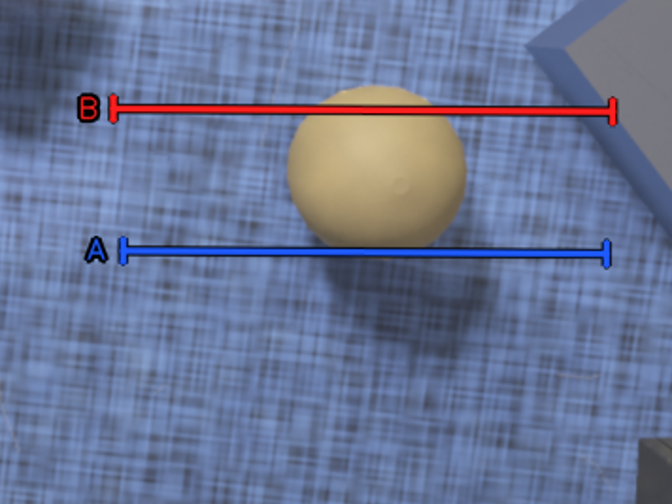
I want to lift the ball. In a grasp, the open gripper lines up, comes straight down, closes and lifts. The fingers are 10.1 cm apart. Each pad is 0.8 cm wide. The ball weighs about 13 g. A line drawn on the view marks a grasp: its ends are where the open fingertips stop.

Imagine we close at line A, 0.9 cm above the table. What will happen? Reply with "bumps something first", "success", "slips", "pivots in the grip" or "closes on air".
slips
